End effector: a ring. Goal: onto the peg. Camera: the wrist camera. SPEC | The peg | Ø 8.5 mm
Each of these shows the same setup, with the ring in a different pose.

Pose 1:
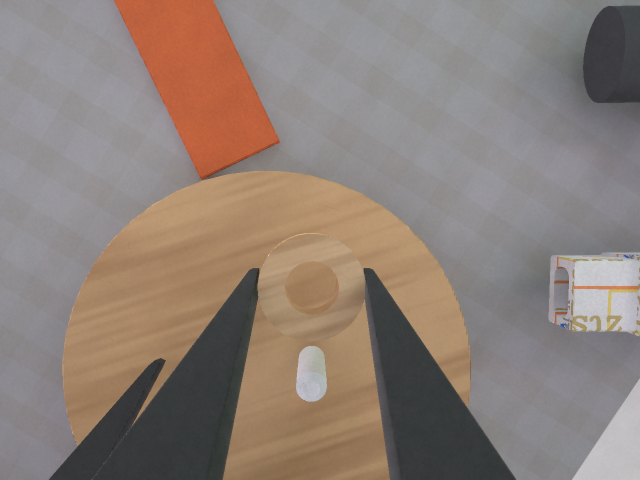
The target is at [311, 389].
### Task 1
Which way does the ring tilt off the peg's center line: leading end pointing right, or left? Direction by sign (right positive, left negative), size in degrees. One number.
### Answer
-3.0
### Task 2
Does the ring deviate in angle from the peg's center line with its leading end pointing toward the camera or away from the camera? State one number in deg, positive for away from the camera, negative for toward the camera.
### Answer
0.1
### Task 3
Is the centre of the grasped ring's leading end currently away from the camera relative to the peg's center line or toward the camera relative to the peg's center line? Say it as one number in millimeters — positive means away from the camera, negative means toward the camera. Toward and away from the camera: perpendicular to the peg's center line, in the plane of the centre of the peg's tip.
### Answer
-28.9
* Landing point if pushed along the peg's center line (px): [310, 282]

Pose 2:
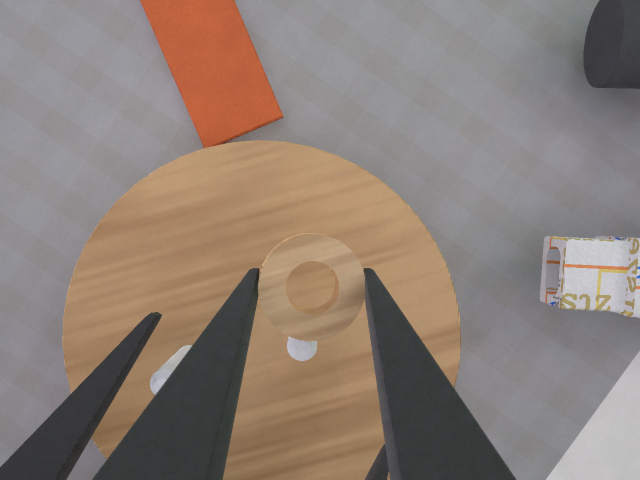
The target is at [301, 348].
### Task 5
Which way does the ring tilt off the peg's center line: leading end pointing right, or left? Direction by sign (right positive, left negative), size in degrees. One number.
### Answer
-6.2
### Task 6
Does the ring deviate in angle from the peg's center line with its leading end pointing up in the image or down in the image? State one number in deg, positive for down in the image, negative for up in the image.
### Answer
0.0
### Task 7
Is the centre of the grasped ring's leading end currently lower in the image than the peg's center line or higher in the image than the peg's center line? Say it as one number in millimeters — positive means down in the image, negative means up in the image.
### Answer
-18.8
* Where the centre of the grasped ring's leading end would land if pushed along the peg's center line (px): [310, 280]

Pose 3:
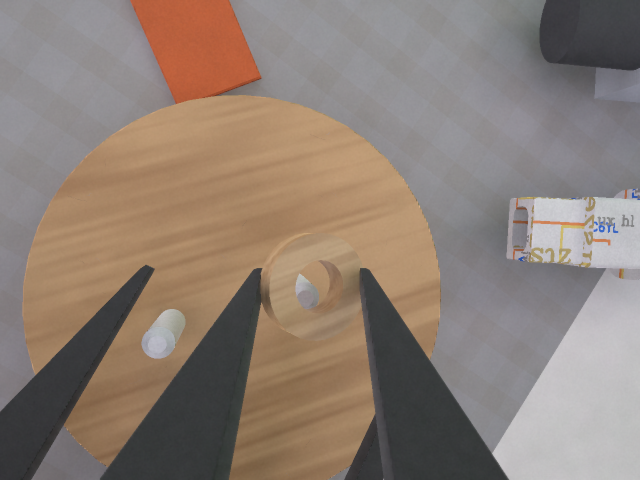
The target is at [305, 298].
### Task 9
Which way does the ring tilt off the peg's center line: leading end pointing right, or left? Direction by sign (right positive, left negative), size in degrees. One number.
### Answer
-16.9
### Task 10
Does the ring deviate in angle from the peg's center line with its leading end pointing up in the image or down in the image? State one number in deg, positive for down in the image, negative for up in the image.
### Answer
1.1
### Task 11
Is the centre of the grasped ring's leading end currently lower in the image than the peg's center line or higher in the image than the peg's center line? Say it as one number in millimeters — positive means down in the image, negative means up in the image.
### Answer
-4.9
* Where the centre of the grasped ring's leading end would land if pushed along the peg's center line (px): [304, 280]

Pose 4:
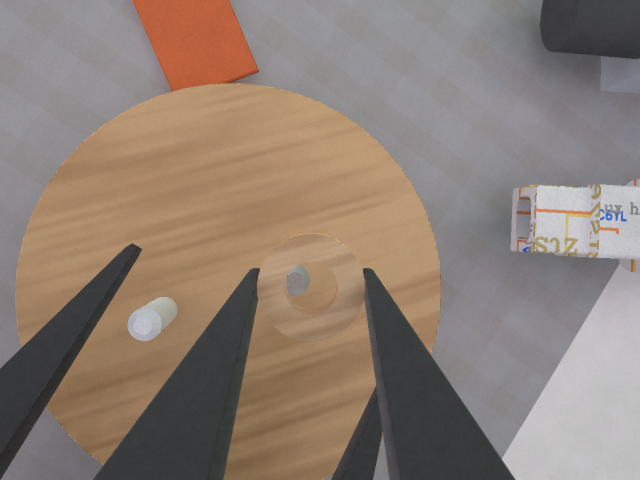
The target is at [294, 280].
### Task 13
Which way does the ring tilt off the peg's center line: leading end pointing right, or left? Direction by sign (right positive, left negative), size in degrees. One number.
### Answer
8.0
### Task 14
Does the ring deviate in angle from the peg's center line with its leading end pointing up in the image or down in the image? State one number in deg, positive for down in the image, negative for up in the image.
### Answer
-3.4
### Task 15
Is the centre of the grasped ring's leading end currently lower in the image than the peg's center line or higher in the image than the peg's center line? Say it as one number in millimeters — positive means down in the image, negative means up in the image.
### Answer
0.5
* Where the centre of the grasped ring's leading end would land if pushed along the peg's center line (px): [310, 282]

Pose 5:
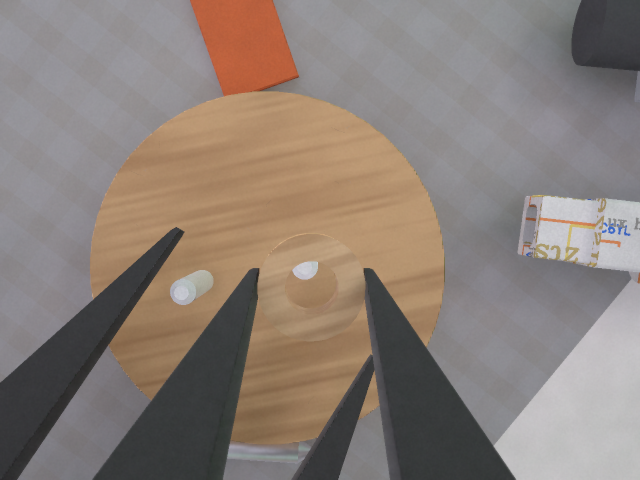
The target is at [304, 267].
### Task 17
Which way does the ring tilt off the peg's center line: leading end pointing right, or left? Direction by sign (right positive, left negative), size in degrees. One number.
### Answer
-3.2
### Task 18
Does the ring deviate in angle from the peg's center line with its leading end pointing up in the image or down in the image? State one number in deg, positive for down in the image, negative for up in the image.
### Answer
-0.1
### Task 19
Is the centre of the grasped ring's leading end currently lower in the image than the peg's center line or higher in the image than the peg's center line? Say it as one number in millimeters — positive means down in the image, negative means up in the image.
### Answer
1.2
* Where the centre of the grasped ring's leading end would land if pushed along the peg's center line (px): [312, 270]

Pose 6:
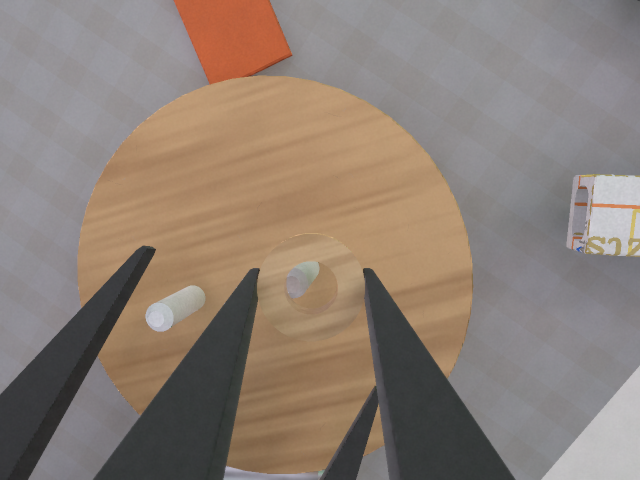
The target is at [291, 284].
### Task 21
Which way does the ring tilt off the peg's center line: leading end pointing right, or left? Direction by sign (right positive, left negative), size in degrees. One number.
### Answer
-7.3
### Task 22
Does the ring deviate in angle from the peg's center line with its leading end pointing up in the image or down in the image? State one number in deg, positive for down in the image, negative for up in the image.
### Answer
2.9
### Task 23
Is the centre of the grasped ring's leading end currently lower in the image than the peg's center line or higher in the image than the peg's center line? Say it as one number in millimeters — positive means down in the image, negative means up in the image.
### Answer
-0.9
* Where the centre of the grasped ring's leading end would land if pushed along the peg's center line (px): [313, 281]

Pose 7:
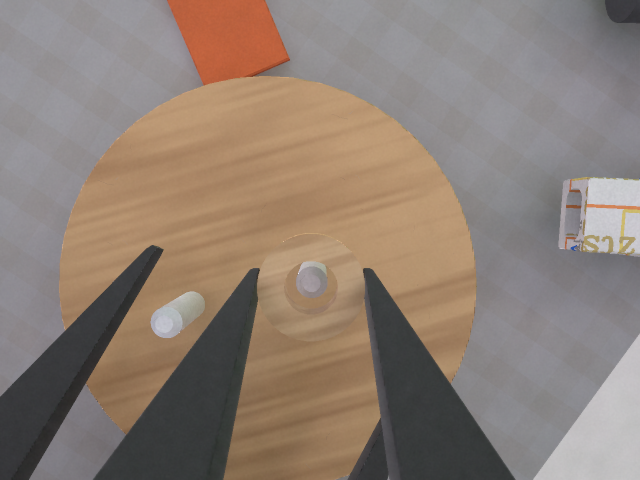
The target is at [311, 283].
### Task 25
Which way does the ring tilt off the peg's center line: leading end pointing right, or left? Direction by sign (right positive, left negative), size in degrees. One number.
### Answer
0.0
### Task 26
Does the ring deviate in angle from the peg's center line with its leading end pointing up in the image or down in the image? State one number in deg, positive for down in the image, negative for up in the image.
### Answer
0.0
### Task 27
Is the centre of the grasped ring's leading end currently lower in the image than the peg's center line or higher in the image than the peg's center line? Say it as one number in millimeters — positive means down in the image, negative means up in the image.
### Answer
0.0
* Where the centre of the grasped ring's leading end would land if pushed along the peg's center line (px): [311, 283]

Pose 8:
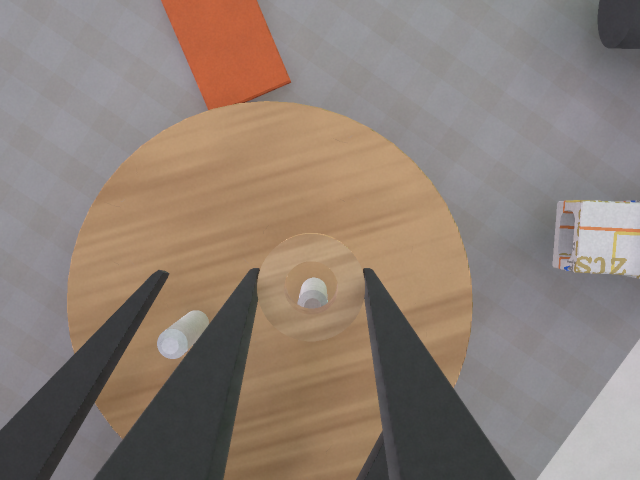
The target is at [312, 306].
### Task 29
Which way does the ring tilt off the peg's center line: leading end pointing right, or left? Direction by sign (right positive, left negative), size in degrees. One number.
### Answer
0.0
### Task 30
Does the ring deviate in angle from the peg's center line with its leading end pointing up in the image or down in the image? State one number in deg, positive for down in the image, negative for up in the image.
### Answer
0.0
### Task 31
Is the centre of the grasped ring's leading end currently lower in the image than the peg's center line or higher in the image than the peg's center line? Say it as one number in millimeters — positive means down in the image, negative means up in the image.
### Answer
-6.9
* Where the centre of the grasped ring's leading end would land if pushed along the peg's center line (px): [311, 281]
